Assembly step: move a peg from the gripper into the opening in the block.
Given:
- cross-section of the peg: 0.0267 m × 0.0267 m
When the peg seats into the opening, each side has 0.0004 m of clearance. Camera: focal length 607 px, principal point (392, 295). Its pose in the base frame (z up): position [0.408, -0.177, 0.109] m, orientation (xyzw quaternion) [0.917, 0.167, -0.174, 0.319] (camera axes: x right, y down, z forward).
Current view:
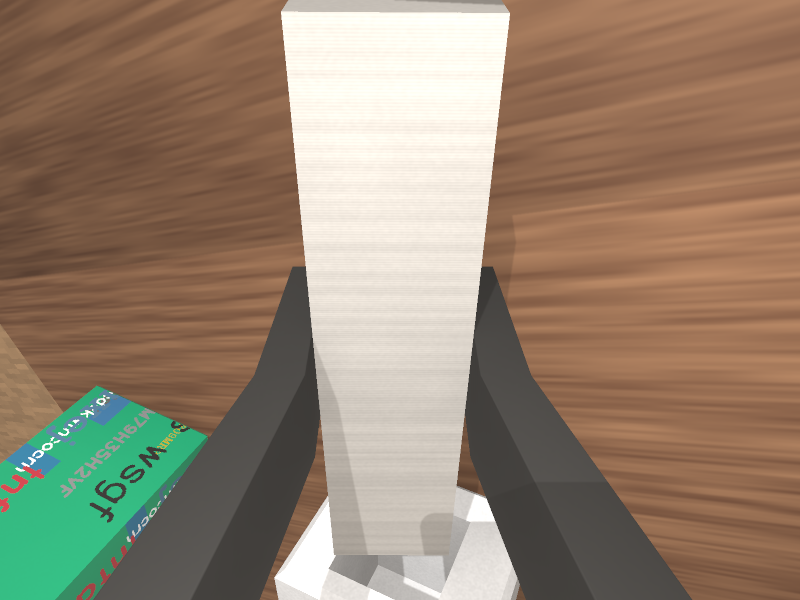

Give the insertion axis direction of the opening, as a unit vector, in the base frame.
[0.20, -0.98, 0.00]
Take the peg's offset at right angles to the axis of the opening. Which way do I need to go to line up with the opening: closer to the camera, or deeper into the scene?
Closer to the camera.
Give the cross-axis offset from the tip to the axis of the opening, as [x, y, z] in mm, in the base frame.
[4.0, 0.8, 2.2]
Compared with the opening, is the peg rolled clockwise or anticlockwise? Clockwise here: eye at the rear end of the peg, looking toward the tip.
anticlockwise
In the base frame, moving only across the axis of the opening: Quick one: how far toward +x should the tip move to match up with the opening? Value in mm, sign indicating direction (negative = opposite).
4
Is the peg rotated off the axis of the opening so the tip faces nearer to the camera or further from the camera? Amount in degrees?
1.2° further
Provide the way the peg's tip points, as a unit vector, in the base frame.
[0.20, -0.98, -0.02]
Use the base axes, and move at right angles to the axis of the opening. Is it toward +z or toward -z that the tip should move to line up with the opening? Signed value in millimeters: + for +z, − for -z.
2
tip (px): (391, 504)
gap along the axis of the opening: 11 mm
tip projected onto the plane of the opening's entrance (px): (391, 531)
